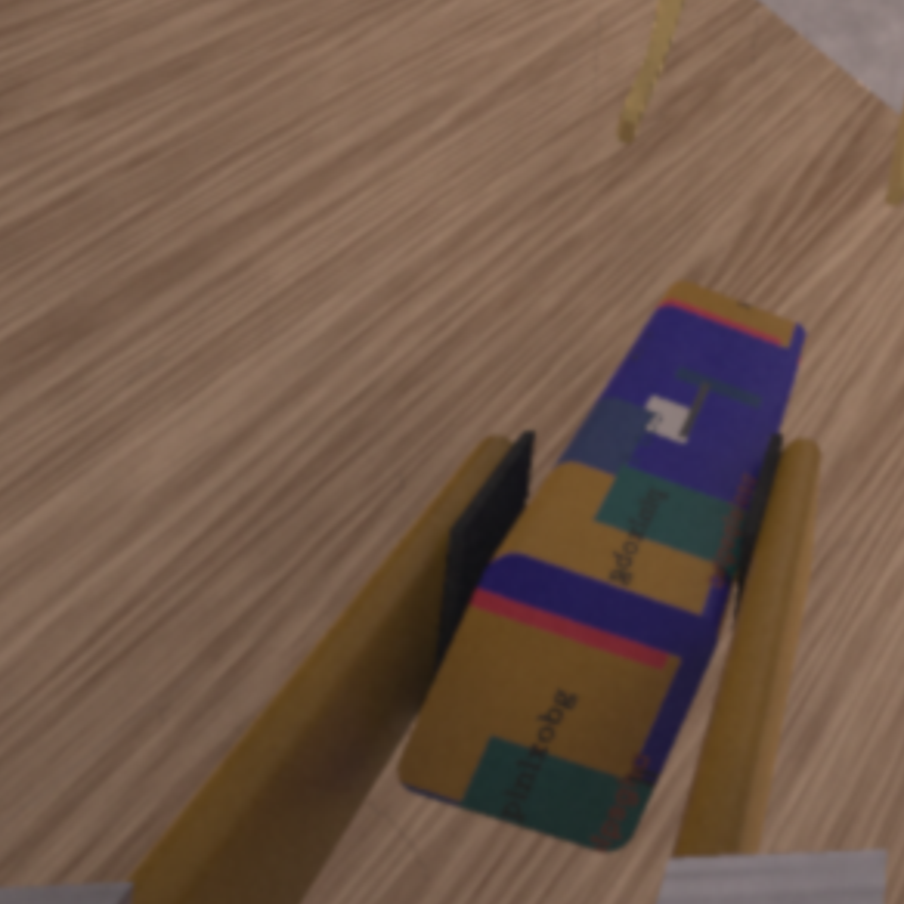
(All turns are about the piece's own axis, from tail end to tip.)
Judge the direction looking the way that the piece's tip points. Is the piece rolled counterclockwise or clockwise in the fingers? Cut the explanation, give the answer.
Clockwise
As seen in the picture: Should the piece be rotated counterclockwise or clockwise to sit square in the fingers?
Counterclockwise
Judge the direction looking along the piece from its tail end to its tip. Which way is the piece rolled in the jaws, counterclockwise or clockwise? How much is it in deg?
19° clockwise
